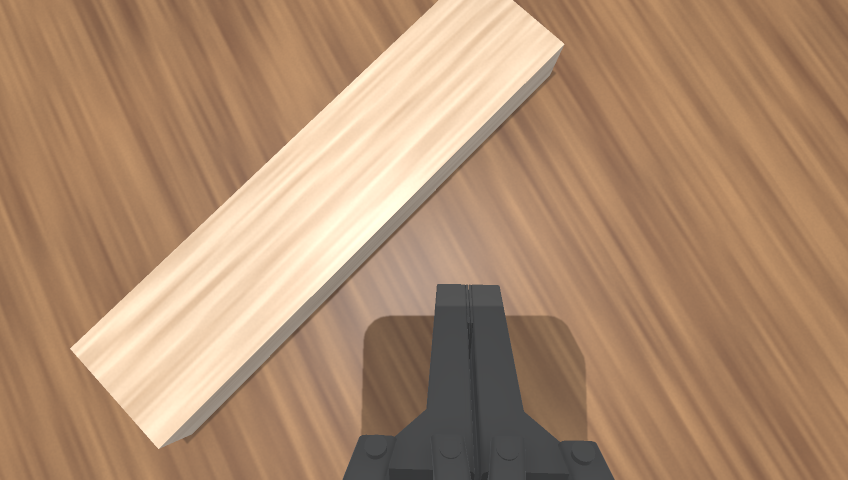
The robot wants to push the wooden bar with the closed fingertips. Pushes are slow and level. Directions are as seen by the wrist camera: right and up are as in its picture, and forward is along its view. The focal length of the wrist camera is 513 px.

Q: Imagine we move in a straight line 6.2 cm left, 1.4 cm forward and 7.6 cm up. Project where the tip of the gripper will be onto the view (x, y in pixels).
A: (268, 70)

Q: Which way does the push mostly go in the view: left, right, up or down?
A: up

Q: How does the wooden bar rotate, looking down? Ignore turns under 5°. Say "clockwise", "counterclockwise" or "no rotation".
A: counterclockwise
